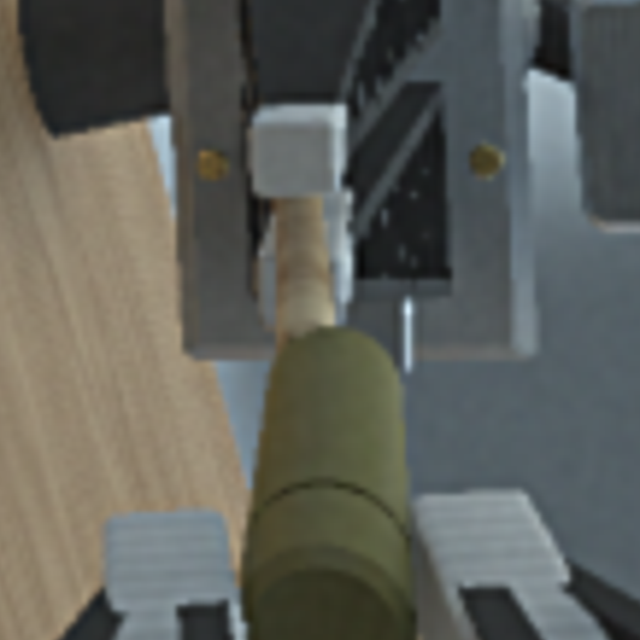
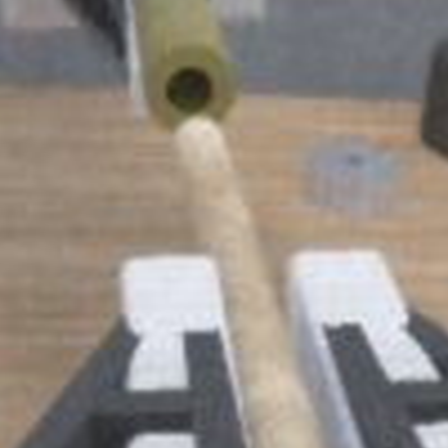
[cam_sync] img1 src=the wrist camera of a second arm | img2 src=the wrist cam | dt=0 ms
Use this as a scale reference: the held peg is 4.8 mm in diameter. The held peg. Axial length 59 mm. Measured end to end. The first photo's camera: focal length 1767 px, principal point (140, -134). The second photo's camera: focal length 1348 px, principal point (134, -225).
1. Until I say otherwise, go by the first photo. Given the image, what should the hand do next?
Swing the held peg's rear end 3° to the right, pivoting on its tip. Move the held peg 2.1 mm to the right. Then push it straight in.
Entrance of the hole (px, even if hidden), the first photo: (333, 391)
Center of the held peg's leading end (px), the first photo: (307, 352)
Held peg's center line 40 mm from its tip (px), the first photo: (298, 204)
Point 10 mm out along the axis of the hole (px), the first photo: (335, 345)
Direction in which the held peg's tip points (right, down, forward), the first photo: [-0.07, 0.10, -0.99]
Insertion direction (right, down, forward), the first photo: [-0.12, 0.07, -0.99]
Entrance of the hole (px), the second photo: (189, 89)
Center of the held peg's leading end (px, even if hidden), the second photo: (197, 138)
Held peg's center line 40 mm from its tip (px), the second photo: (265, 375)
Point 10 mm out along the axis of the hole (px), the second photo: (198, 123)
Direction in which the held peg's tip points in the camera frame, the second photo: [-0.07, -0.15, 0.99]
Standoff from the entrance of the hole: 8.3 mm
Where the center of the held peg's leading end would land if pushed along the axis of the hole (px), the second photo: (190, 109)
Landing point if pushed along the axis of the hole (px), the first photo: (304, 391)
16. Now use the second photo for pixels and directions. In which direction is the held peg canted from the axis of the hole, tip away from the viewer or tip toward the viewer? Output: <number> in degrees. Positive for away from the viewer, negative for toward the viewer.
-3
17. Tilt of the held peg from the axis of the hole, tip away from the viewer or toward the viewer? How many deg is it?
Toward, 3°
